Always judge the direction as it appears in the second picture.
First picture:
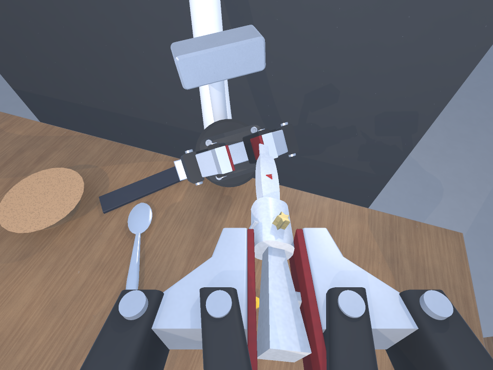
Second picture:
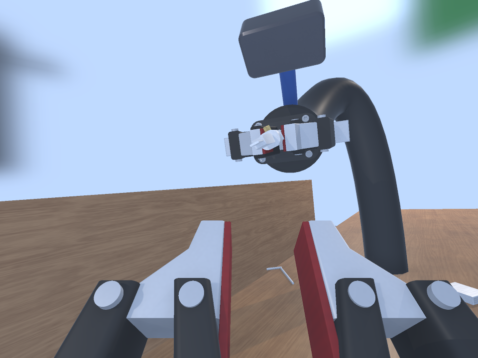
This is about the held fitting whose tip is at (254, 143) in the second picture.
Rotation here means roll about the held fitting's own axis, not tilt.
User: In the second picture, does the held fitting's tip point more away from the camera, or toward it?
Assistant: Toward
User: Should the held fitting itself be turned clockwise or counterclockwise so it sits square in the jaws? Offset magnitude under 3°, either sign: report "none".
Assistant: Clockwise
